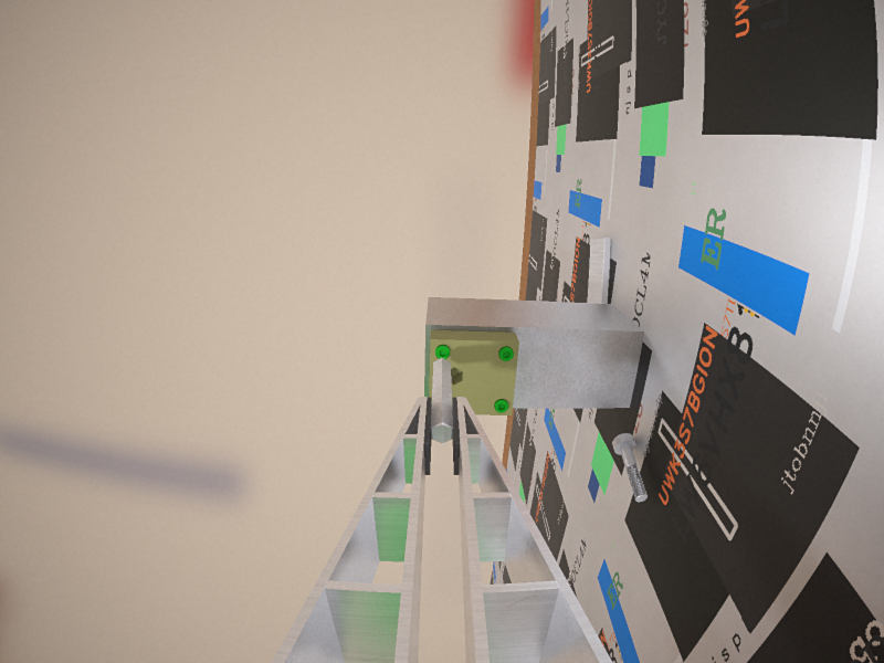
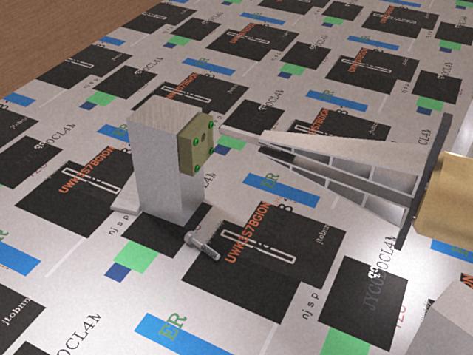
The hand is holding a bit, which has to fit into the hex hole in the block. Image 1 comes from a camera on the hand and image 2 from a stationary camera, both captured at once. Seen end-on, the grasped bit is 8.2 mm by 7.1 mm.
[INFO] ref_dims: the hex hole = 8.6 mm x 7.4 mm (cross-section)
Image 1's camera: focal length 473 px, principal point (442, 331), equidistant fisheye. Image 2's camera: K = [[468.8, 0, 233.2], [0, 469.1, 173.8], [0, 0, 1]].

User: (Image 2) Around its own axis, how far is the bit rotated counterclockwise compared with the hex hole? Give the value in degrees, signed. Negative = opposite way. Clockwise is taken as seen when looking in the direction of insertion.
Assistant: 1.8

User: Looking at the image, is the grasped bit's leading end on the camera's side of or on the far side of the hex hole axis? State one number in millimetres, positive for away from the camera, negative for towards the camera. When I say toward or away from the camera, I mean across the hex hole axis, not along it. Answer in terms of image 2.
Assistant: 3.8

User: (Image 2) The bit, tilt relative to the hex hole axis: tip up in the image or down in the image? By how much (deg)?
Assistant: 0.0°

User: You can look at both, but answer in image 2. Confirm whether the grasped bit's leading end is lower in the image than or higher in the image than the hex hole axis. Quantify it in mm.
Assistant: Higher, 10.7 mm

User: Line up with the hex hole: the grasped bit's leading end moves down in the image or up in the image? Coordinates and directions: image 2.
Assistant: Down
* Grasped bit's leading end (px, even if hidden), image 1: (441, 366)
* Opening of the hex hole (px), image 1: (454, 376)
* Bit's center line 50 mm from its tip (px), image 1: (441, 428)
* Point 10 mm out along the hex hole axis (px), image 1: (454, 386)
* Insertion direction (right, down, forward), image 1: [0.00, -0.33, 0.94]
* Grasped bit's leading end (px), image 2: (220, 129)
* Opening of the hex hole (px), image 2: (203, 137)
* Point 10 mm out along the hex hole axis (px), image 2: (214, 141)
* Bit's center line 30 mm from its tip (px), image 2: (254, 139)
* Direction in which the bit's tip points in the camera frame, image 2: [-0.90, -0.29, 0.31]
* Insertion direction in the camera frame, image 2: [-0.90, -0.29, 0.31]
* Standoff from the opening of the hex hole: 11.1 mm
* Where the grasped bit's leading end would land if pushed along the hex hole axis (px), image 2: (208, 125)
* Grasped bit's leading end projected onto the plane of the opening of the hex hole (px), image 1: (441, 356)
